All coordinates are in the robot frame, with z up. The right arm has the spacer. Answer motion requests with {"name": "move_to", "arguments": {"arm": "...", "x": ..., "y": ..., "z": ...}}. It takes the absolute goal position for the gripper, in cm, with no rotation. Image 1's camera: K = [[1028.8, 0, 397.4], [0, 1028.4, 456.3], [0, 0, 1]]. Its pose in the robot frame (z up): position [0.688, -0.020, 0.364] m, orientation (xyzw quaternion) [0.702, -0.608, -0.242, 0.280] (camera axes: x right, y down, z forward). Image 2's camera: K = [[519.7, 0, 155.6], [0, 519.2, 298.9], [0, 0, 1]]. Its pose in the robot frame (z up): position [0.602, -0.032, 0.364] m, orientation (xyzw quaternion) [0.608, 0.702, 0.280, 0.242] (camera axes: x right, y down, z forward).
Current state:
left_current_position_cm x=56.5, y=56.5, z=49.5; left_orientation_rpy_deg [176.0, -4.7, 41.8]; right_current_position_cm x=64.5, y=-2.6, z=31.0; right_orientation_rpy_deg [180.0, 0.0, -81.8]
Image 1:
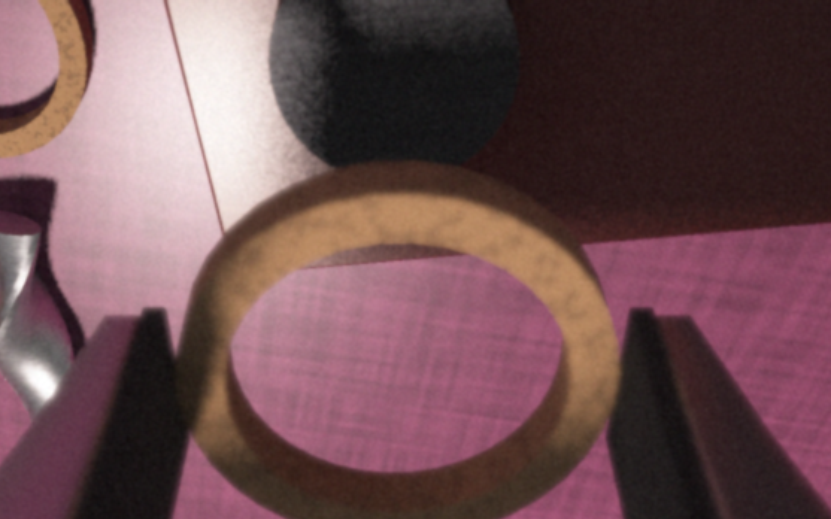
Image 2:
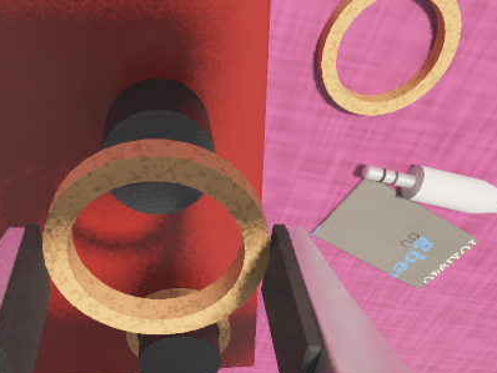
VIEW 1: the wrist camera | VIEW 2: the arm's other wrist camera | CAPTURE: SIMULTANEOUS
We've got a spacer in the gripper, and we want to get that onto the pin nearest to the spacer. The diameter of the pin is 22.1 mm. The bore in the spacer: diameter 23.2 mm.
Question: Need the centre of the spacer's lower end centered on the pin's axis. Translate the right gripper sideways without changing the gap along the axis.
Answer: {"name": "move_to", "arguments": {"arm": "right", "x": 65.2, "y": -2.5, "z": 31.0}}

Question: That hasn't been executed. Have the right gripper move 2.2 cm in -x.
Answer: {"name": "move_to", "arguments": {"arm": "right", "x": 62.3, "y": -2.6, "z": 31.0}}
